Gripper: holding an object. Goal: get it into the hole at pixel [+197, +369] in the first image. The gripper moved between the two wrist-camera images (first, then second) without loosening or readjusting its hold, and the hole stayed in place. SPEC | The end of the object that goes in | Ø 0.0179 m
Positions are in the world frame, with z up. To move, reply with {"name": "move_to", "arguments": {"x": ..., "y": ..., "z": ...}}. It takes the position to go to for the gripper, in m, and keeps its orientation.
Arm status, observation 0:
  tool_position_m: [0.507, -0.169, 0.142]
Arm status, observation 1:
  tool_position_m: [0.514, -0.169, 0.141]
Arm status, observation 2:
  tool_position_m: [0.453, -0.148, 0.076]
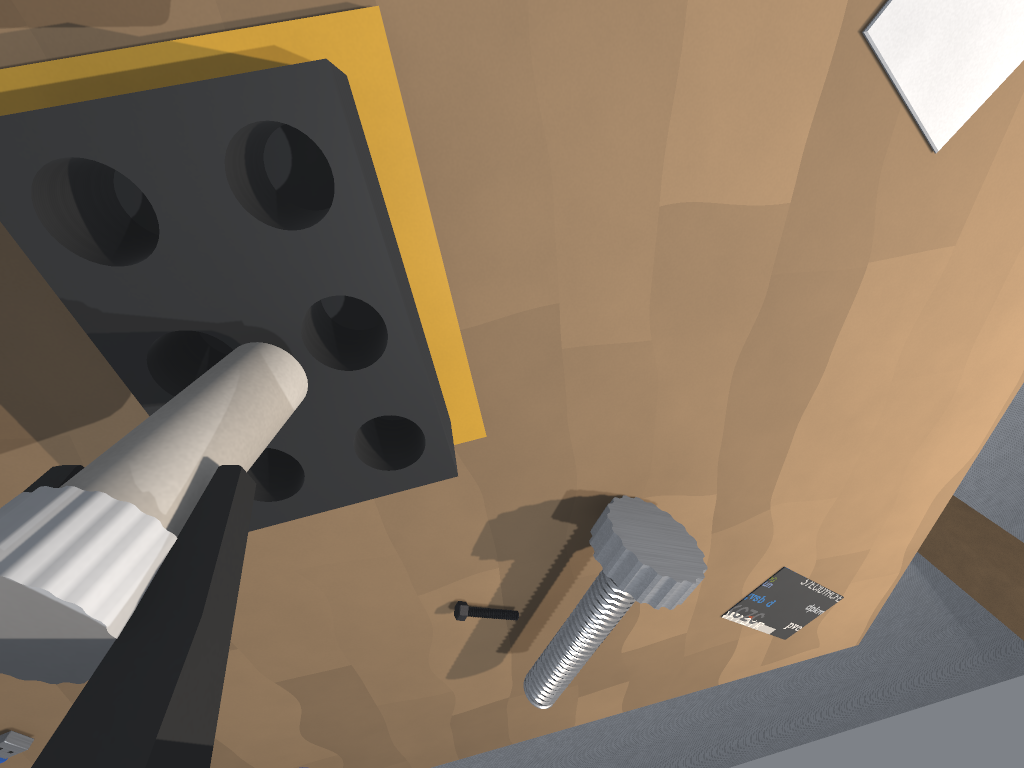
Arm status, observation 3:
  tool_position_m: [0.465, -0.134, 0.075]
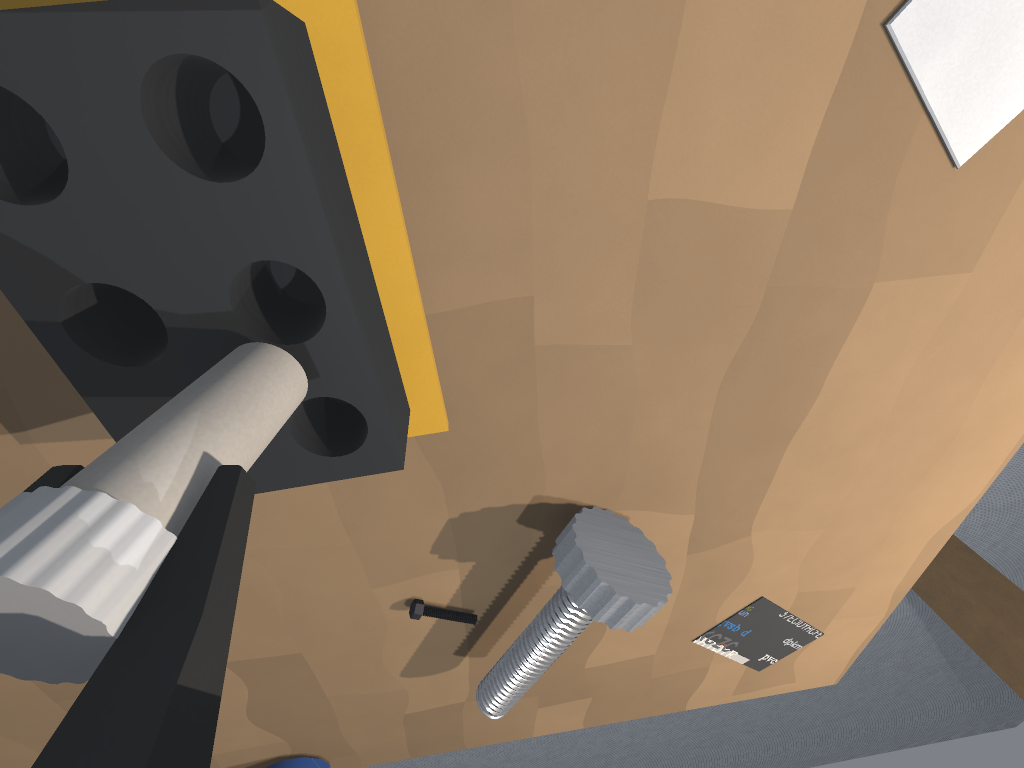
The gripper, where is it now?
[0.465, -0.134, 0.075]
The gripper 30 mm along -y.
{"name": "move_to", "arguments": {"x": 0.465, "y": -0.164, "z": 0.075}}
